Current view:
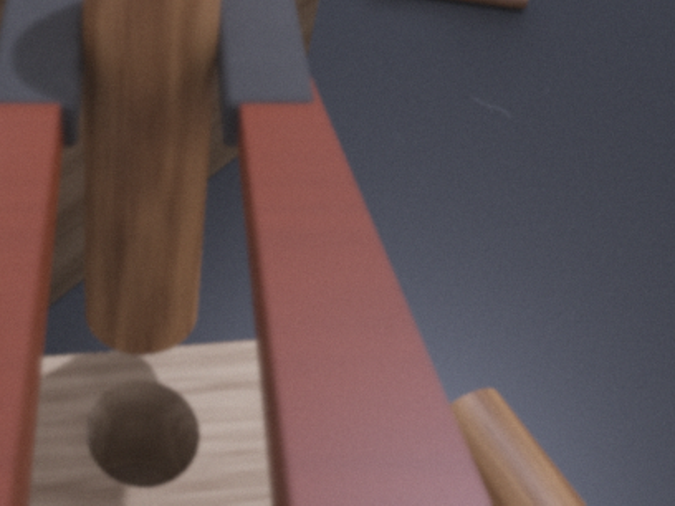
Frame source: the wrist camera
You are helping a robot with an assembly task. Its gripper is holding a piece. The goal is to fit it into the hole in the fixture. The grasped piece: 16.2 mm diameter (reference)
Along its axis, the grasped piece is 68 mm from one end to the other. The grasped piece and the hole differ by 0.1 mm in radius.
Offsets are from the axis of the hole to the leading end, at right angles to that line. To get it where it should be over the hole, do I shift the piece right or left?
right
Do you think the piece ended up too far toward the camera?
No
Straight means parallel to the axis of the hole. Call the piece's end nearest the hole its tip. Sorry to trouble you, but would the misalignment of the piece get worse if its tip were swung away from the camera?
No
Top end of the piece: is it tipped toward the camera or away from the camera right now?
away
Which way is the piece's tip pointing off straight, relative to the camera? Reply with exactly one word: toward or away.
toward
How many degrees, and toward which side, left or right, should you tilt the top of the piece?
2 degrees, right
